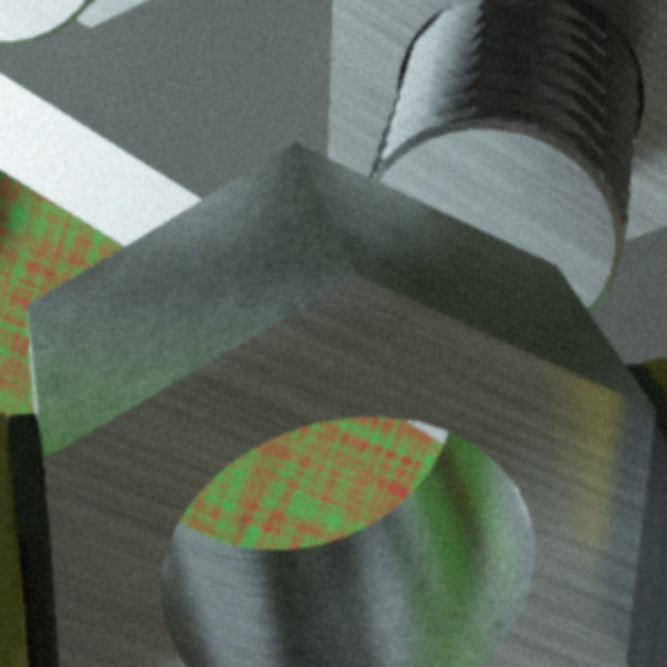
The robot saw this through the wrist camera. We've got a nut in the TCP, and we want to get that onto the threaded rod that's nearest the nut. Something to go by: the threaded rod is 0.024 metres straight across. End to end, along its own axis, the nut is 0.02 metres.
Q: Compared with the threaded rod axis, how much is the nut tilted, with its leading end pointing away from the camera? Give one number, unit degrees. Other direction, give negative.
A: 8

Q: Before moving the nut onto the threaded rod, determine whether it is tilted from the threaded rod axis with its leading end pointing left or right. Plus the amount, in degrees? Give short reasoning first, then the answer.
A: Leading end at (291, 414)
20 mm back along its center line: (347, 575)
If it were straight, that would be at (233, 585)
The difference has a component of 107.0 px right
At about 15.44 px/mm, that's 107.0 / 15.44 = 6.9 mm
Its rear end leans asin(6.9 / 20) = 20° that way, so its leading end points left
So: Left, 20°

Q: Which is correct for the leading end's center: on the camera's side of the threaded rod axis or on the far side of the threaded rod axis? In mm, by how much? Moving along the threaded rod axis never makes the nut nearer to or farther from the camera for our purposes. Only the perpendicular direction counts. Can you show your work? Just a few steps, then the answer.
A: Leading end at (291, 414), threaded rod at (487, 240)
Gap along the axis ≈ 32.9 mm
Pushed straight on, it lands at (362, 207)
Its miss has a component of 0.1 px towards the camera
Scale that way ≈ 9.82 px/mm
Offset = 0.1 / 9.82 = 0.0 mm
So: 0.0 mm

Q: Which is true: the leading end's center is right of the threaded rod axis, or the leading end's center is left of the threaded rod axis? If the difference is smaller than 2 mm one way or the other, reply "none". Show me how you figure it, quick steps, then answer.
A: Leading end at (291, 414), threaded rod at (487, 240)
Gap along the axis ≈ 32.9 mm
Pushed straight on, it lands at (362, 207)
Its miss has a component of 128.6 px left
Scale that way ≈ 11.42 px/mm
Offset = 128.6 / 11.42 = 11.3 mm
So: Left

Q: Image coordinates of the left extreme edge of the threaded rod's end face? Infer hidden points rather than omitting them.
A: (367, 208)

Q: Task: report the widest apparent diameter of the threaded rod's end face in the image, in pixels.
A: 251 px

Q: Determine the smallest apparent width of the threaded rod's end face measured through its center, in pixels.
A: 213 px

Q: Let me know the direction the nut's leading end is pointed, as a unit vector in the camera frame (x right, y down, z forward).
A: [-0.08, -0.46, 0.88]

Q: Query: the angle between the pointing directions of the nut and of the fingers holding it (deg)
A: 0°
